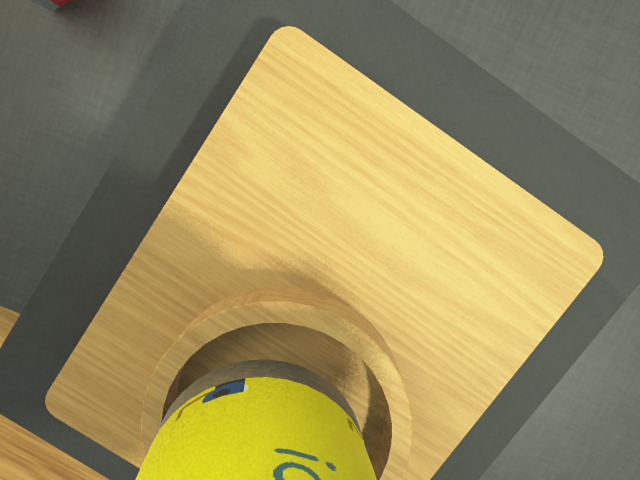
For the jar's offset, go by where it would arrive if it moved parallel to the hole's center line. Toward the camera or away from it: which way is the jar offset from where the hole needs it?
Away

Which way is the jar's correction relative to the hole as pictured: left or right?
Right

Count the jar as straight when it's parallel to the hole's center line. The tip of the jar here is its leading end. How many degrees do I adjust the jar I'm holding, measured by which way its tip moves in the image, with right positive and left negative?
5.7°

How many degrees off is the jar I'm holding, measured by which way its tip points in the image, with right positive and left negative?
-5.7°

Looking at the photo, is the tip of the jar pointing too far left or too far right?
It's pointing too far left.
